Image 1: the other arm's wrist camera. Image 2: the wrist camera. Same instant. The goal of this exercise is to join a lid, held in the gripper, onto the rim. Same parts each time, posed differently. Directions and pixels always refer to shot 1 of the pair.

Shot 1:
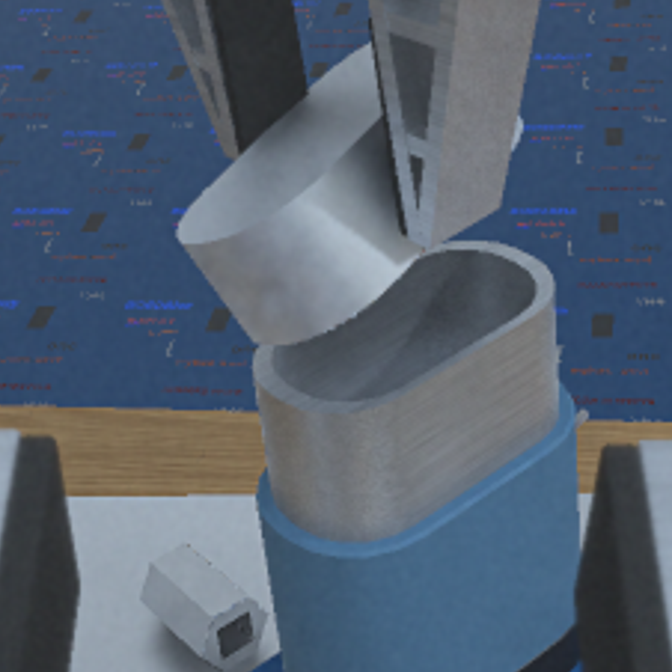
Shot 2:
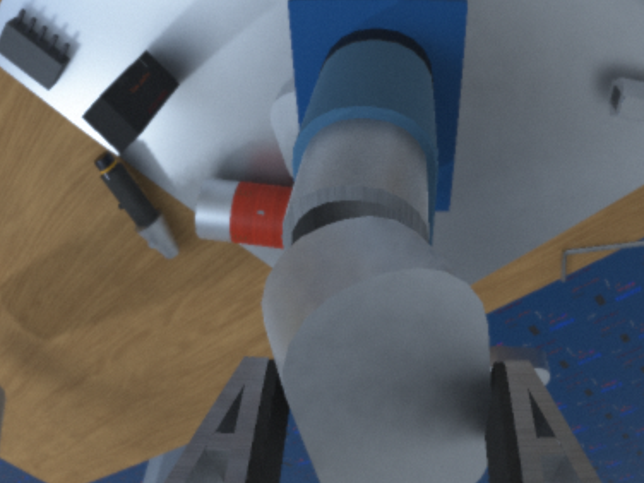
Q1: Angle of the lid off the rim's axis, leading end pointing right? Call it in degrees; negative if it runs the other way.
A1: 26
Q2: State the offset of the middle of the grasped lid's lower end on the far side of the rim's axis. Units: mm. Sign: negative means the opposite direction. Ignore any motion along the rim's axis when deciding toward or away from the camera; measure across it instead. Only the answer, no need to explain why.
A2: 2.6
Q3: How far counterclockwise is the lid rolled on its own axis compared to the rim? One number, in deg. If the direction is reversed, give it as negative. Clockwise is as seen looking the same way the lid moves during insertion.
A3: 8
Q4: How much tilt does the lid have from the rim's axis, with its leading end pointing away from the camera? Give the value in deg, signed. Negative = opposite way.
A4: -8
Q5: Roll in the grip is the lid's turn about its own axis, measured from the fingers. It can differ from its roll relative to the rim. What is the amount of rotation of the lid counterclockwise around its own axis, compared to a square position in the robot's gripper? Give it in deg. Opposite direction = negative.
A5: 10
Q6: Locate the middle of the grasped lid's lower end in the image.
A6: (387, 225)
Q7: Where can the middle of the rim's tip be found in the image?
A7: (406, 320)
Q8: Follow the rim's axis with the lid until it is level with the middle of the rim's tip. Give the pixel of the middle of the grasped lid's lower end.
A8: (396, 312)

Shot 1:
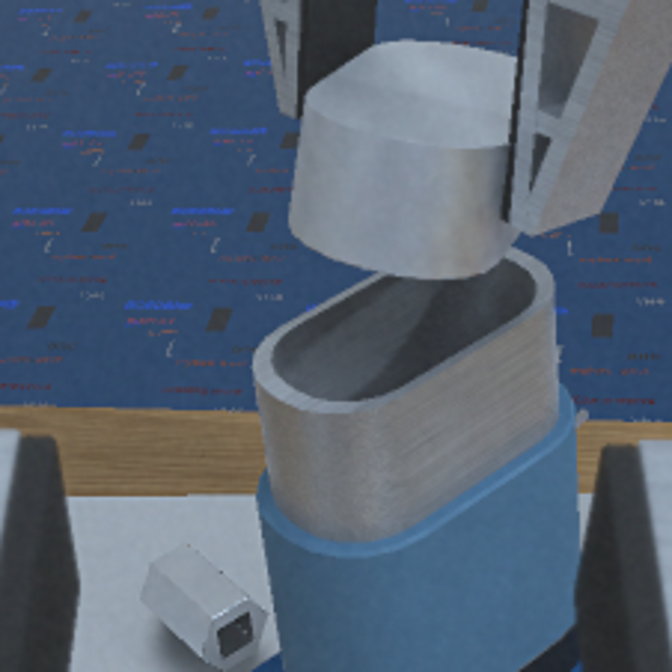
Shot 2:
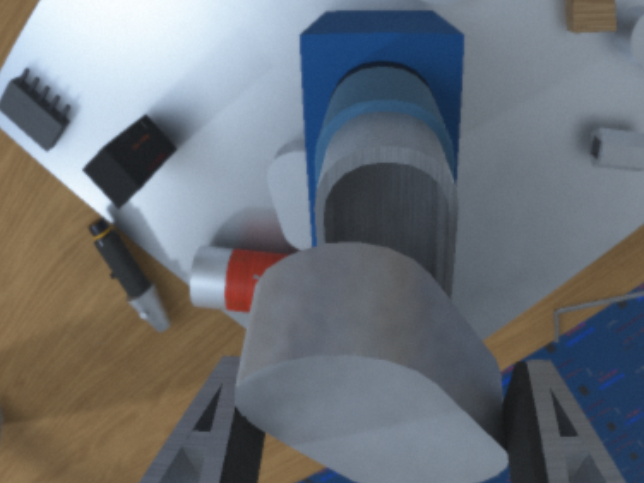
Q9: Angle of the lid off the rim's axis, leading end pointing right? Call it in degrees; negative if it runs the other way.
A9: -14
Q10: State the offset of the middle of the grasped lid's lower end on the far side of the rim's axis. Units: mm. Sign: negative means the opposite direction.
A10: 3.0
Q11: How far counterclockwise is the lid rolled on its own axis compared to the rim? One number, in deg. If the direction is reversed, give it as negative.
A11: 31
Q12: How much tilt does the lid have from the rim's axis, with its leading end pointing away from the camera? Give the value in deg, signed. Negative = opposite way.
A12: -10
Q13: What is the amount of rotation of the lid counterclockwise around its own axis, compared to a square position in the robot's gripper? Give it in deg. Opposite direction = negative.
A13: 31
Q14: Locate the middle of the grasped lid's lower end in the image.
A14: (420, 210)
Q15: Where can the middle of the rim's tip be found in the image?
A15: (406, 320)
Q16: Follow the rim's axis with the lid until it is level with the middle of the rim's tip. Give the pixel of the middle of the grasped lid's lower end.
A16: (429, 307)

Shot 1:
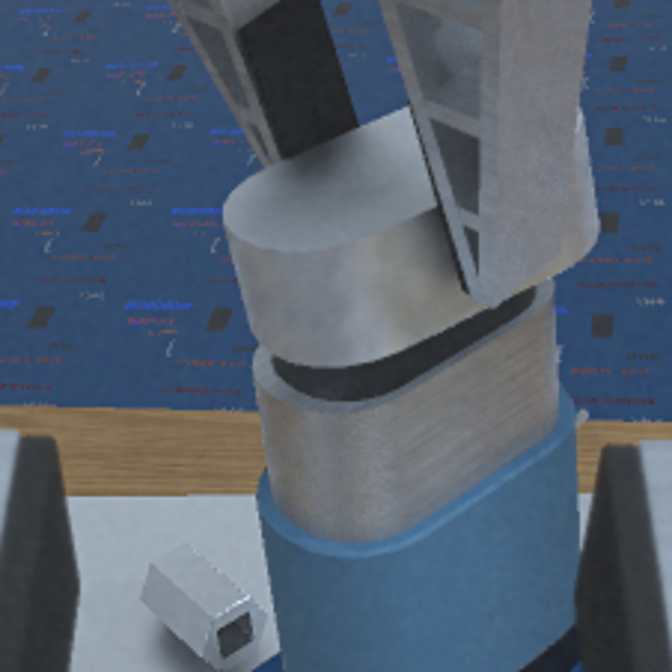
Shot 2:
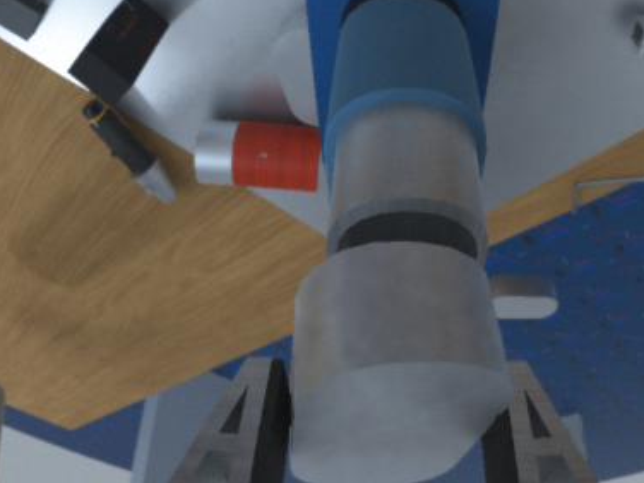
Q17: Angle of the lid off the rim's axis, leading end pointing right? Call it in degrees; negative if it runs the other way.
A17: 5
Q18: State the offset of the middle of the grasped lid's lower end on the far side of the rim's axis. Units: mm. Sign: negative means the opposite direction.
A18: -2.8
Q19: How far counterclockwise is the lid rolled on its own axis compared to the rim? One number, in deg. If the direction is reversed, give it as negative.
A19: -10
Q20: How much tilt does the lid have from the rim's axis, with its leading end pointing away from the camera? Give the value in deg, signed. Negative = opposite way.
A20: -3
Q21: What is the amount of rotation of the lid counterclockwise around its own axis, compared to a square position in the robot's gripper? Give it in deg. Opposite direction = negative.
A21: -10
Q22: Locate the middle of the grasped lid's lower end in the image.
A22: (426, 273)
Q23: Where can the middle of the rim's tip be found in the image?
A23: (406, 320)
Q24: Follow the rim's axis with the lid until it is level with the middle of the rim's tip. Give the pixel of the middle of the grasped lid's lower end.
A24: (431, 329)

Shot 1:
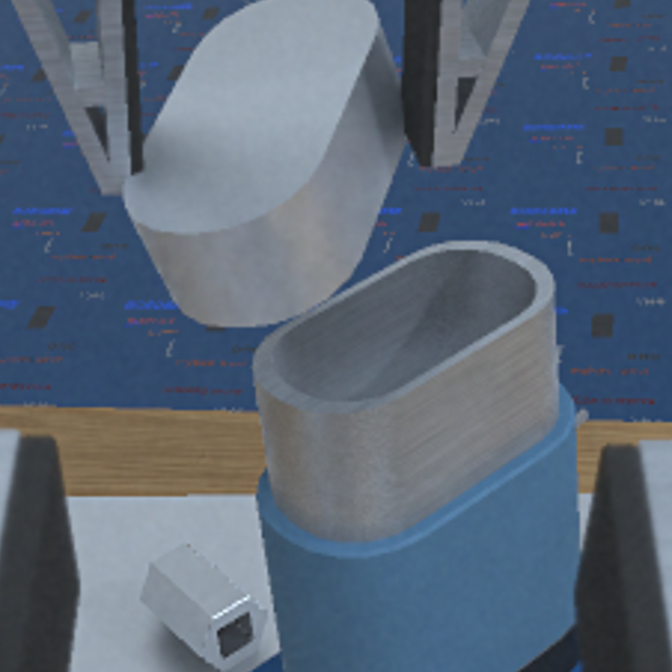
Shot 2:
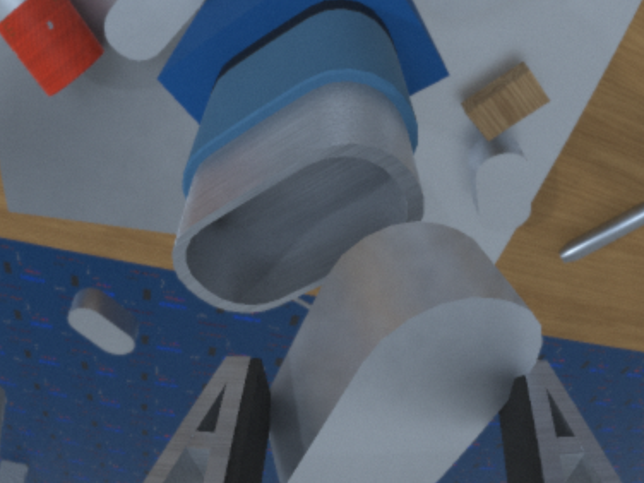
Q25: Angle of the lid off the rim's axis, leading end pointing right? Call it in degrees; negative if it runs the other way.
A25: 12
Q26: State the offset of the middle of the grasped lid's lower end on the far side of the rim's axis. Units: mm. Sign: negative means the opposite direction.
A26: 9.6
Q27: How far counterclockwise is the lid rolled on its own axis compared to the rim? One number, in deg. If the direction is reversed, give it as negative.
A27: 30
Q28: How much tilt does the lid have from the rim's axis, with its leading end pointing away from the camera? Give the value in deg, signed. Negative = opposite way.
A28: 9
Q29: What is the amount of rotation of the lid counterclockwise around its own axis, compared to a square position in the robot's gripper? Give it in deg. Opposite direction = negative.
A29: -28
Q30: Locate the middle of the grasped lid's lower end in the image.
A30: (295, 197)
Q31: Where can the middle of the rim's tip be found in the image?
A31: (406, 320)
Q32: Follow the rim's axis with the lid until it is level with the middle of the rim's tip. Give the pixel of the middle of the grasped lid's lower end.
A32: (308, 296)

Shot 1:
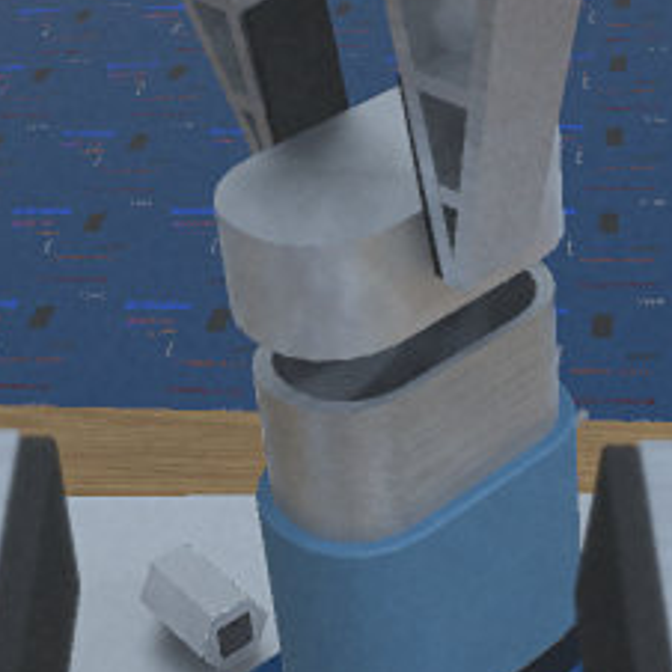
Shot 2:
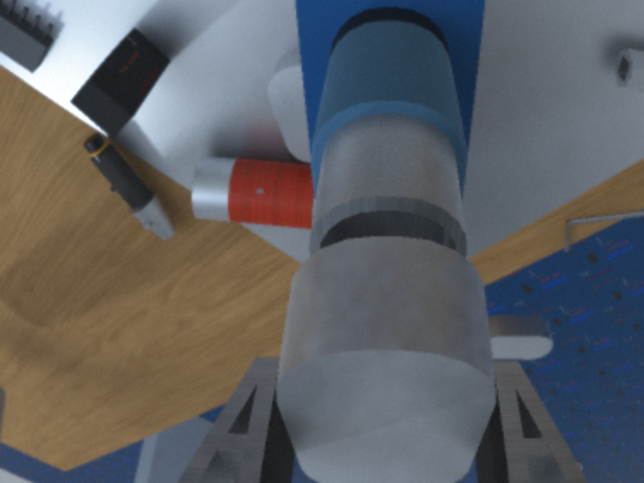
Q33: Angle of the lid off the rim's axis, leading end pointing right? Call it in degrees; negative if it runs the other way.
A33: 0
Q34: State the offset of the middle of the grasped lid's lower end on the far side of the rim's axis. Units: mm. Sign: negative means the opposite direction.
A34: 0.0
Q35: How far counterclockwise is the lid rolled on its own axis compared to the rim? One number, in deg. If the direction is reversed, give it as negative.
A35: 0
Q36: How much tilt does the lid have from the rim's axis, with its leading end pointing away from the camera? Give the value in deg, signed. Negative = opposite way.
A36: 0
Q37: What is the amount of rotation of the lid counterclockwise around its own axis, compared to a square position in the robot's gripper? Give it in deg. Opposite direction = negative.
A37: 0
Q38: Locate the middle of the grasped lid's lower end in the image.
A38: (400, 264)
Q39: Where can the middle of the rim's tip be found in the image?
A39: (406, 320)
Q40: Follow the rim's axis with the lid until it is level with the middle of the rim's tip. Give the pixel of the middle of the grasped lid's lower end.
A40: (406, 320)

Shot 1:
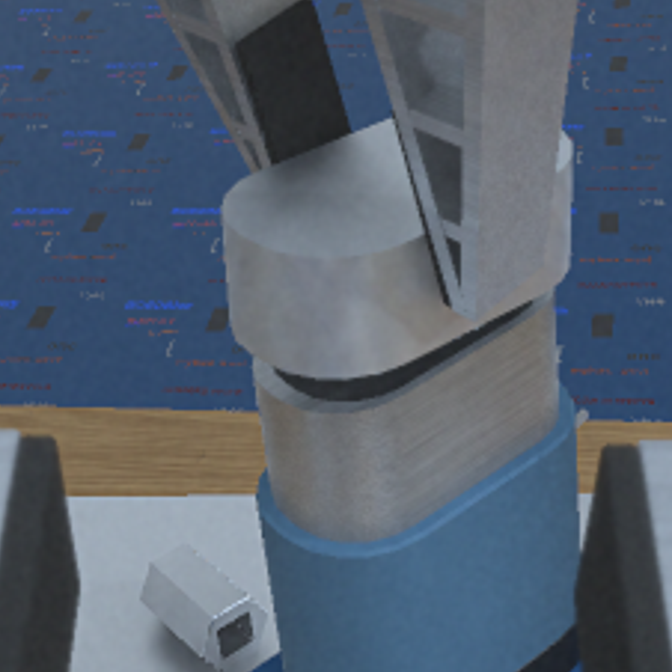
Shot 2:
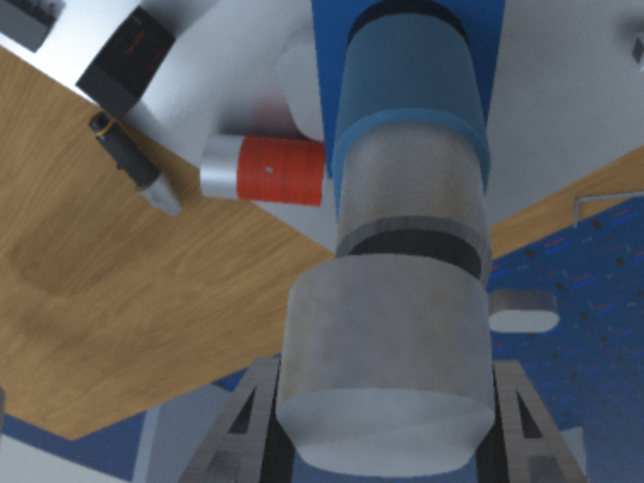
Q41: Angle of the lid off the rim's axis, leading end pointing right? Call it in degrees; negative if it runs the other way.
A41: -4
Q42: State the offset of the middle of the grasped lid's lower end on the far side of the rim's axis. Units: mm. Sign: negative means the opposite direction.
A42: -5.2
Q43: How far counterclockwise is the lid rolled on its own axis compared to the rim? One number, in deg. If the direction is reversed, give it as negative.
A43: 0
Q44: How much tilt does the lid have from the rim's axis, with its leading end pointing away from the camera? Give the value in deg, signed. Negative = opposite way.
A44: -3
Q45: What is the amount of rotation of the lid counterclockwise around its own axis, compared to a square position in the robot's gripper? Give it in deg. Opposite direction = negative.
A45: 0
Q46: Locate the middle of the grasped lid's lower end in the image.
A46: (404, 289)
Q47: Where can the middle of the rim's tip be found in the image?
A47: (406, 320)
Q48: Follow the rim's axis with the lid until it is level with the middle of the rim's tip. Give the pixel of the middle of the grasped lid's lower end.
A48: (408, 341)
